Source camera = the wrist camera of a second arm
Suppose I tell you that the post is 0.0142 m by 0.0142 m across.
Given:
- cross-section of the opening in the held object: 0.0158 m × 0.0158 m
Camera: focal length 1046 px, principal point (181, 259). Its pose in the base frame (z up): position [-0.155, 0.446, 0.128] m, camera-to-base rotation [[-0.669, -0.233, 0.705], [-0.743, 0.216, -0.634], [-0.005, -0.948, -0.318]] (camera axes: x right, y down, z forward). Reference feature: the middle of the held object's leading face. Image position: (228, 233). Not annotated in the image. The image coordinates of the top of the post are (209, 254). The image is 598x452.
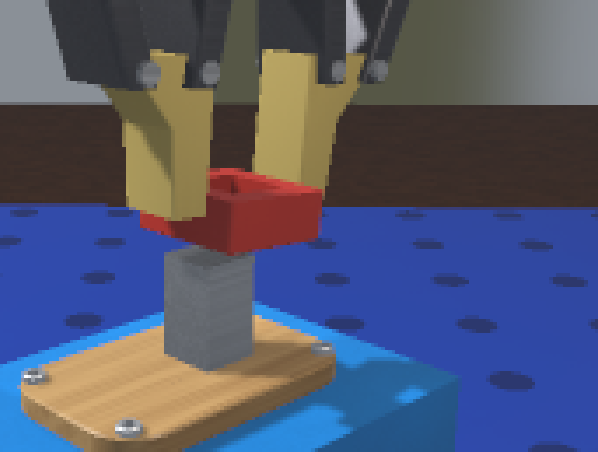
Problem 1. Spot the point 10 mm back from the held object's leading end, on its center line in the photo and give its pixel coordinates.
(232, 187)
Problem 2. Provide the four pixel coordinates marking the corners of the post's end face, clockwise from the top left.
(163, 253), (210, 240), (254, 254), (207, 269)
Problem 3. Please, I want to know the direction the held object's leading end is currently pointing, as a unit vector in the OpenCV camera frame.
[-0.06, 0.96, 0.26]
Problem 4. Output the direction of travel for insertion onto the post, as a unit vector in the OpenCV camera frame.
[0.00, 0.95, 0.32]
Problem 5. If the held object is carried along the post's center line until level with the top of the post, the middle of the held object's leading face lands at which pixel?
(228, 259)
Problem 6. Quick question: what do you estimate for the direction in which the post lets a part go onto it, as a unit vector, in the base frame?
[0.00, 0.00, -1.00]
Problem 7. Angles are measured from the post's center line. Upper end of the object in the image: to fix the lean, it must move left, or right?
left
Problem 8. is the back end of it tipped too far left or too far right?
right
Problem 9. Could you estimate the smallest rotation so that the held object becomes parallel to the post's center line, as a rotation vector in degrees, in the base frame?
[-5, 0, 0]
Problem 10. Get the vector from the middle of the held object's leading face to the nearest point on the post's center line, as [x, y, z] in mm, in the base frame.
[5.8, 0.3, 0.0]
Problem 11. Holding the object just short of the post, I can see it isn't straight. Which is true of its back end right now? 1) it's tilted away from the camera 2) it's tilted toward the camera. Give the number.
1
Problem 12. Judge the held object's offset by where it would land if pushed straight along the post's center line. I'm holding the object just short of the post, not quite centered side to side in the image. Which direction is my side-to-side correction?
Leftward.
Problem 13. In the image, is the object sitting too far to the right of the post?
Yes
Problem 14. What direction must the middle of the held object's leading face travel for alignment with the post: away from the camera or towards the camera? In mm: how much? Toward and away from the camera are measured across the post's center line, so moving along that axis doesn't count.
Can't tell exactly from this view: probably between 2.0 mm towards and 9.0 mm away. A closer look or another angle would help.
